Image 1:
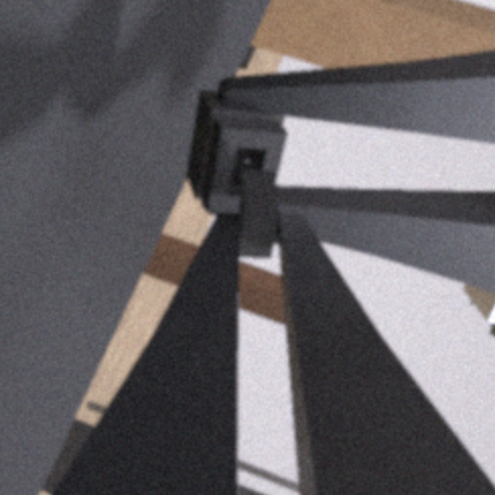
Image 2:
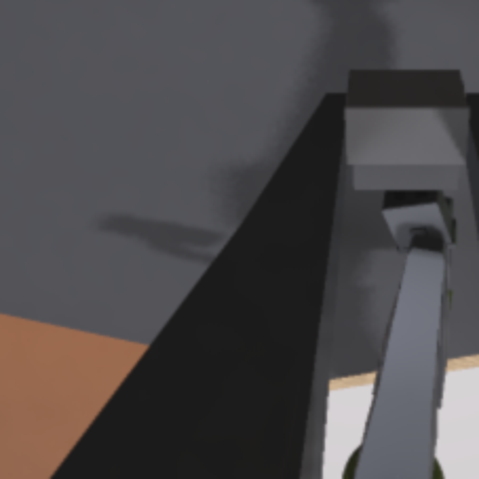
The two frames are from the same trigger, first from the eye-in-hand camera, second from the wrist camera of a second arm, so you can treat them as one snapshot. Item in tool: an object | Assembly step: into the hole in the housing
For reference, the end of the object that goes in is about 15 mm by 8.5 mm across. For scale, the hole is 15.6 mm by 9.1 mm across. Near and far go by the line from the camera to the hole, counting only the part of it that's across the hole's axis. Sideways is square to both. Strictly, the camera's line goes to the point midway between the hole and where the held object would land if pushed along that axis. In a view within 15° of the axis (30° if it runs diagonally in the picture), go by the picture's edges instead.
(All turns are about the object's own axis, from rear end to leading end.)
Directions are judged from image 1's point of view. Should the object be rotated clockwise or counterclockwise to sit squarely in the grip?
Counterclockwise
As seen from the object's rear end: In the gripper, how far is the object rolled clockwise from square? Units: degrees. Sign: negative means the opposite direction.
+5
